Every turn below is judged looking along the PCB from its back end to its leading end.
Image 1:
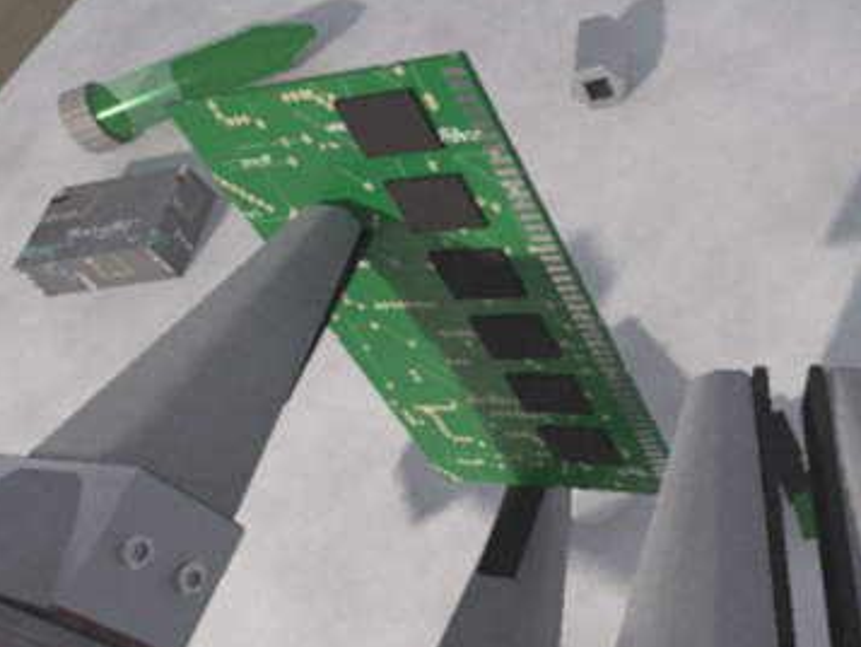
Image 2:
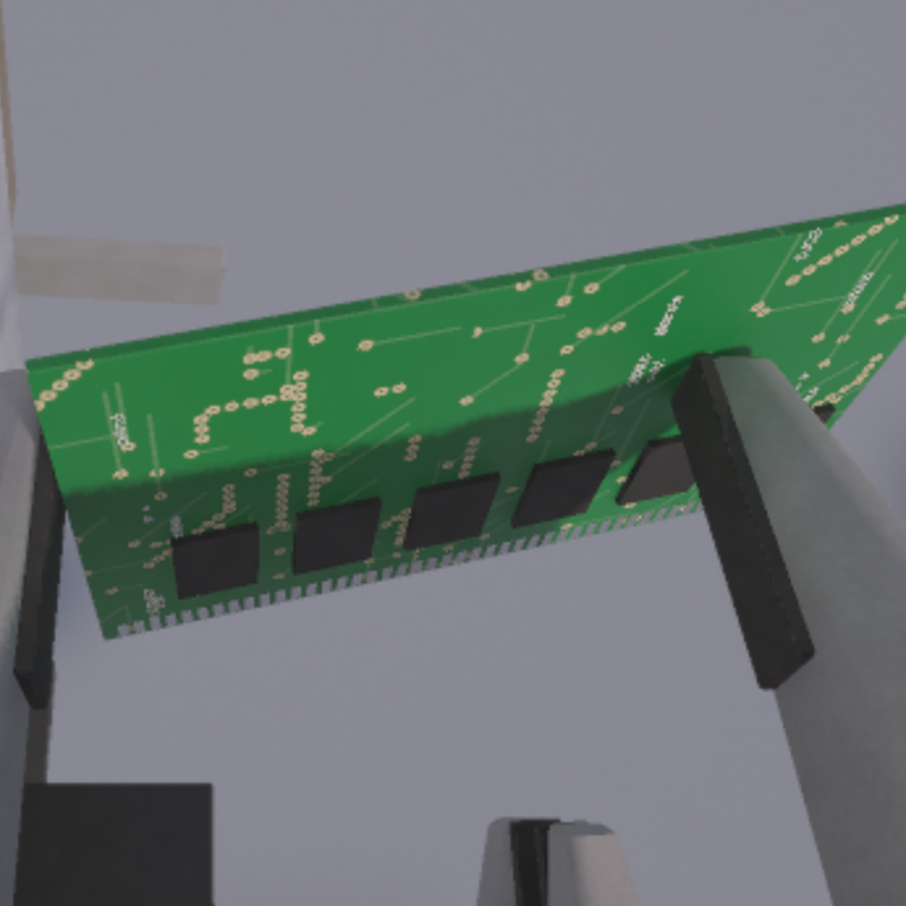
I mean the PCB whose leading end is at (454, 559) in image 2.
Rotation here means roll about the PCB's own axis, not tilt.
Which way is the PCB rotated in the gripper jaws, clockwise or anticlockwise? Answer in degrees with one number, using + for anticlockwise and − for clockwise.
11.4
